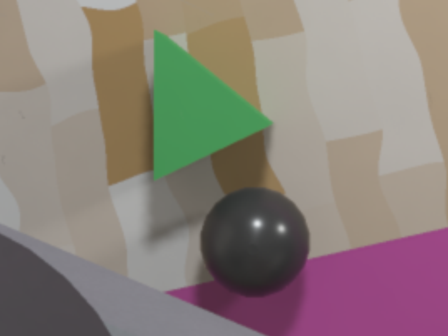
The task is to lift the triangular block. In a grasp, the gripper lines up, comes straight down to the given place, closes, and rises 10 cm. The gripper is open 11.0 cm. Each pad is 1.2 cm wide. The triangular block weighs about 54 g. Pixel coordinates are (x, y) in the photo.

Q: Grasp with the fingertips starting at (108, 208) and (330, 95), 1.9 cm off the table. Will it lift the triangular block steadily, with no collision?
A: Yes
